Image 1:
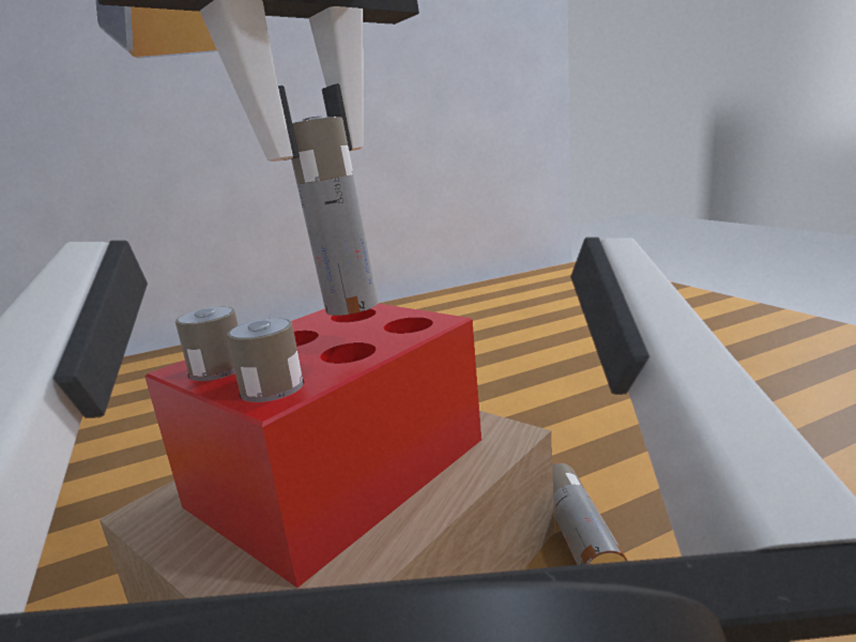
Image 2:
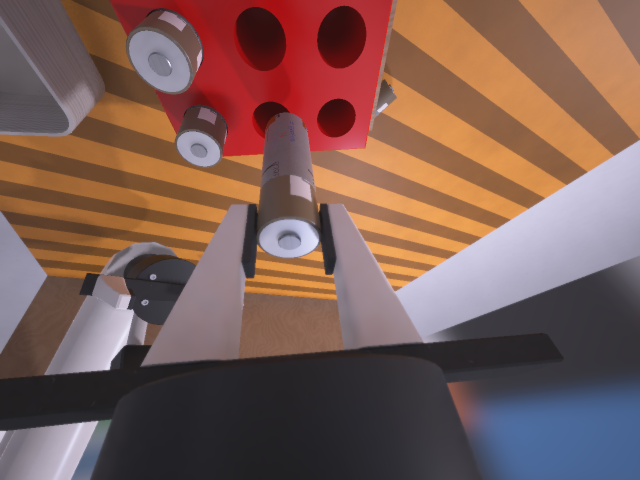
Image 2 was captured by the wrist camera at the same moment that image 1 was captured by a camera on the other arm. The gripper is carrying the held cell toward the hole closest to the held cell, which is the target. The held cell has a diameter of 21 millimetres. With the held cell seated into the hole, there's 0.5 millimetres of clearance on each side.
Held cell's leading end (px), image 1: (352, 307)
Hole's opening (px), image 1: (348, 352)
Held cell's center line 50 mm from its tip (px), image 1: (325, 178)
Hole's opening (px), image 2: (272, 122)
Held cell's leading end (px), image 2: (286, 133)
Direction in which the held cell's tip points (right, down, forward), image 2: [-0.10, -0.77, 0.64]
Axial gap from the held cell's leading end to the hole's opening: 15.9 mm
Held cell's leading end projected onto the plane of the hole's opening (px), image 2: (285, 117)
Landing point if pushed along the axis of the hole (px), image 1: (357, 345)
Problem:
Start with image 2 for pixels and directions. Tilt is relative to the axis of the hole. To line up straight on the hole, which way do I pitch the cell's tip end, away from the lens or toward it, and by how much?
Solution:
Toward the lens, 4°
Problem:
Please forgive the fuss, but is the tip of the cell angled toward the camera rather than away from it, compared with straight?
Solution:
No
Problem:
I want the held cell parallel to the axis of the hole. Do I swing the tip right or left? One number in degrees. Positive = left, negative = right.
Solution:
+1
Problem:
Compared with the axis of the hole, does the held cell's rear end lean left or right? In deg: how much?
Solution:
Left, 1°
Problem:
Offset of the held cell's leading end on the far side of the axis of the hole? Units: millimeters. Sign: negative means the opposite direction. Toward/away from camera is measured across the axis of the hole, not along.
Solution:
-2.9
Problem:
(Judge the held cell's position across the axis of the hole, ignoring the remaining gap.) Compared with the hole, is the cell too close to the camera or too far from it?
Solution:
Too close
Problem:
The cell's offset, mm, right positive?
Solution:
7.1 mm
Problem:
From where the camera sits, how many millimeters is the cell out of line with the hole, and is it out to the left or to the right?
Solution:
7.1 mm, to the right
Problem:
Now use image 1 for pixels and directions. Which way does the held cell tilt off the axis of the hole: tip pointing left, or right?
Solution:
Right
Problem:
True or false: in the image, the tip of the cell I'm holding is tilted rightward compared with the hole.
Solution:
True
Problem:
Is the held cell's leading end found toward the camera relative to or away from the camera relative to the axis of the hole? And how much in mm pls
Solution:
Away, 6.4 mm
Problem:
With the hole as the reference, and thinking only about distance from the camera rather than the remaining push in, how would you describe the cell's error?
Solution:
Further from the camera than the target
